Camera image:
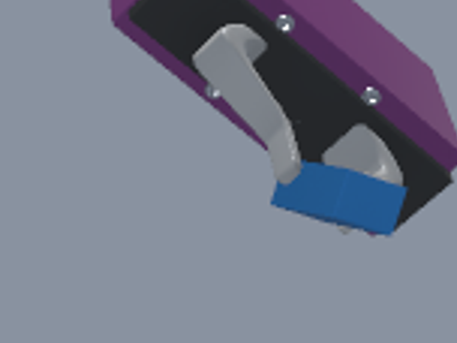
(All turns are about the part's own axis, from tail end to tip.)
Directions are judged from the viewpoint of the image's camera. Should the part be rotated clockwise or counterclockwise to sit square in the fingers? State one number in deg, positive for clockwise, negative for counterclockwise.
19
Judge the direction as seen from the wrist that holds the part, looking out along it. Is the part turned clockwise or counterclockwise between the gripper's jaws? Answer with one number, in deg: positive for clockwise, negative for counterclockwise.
19
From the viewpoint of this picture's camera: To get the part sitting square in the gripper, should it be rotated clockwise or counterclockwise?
clockwise
